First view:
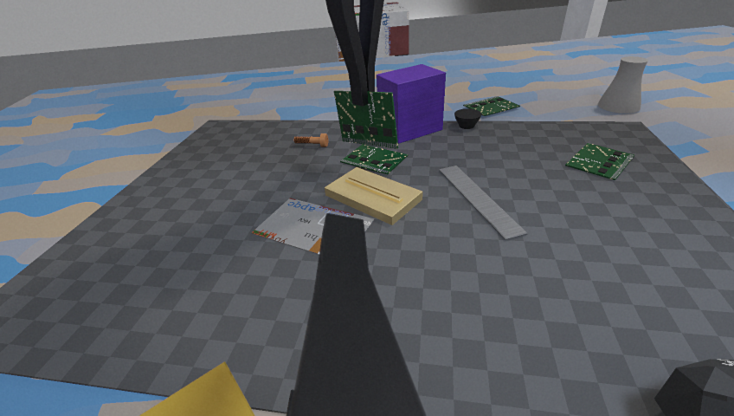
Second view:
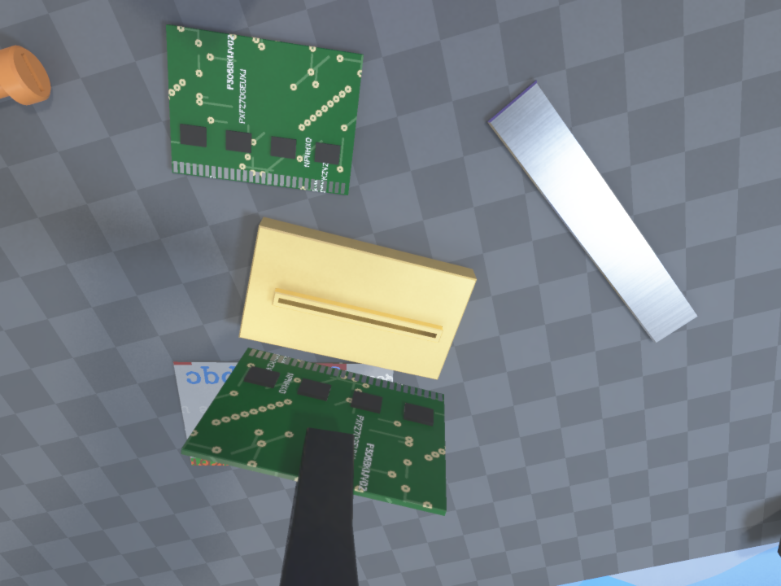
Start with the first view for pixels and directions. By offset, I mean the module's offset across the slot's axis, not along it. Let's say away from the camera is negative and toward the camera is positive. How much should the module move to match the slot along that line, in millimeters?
+5.2 mm

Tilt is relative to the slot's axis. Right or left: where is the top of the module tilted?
left

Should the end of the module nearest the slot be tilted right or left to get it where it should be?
left

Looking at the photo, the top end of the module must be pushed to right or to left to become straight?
right

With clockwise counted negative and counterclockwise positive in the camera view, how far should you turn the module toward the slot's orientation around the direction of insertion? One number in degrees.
-3°

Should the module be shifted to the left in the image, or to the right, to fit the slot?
It should be shifted to the right.

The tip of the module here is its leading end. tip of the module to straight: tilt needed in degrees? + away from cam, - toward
+6°

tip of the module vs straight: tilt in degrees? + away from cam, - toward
-6°

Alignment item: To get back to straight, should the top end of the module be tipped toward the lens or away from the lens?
The top end should be tipped 6° toward the lens.
